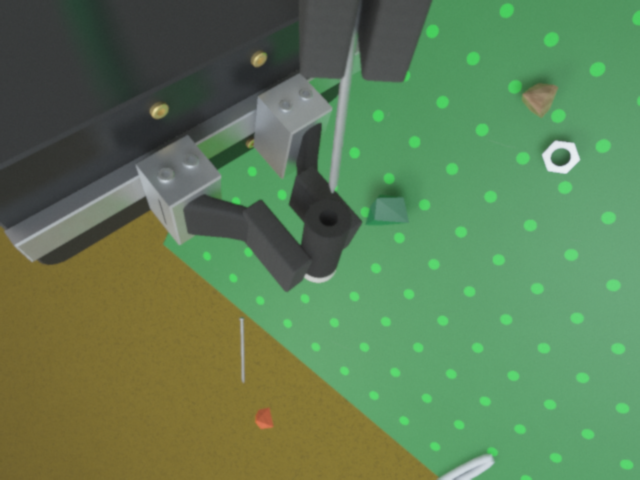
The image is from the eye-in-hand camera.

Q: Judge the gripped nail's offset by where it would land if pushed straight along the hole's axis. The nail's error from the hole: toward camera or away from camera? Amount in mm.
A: Away from camera, 2.1 mm.

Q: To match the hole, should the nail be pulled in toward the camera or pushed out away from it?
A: Pulled in

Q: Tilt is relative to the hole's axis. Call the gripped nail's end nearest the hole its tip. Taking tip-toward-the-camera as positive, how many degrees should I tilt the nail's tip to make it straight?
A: -6.6 degrees

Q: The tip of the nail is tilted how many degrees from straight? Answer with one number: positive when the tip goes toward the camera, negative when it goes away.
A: +6.6°

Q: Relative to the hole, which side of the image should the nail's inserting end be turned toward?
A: Left

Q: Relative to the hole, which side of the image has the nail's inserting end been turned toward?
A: Right
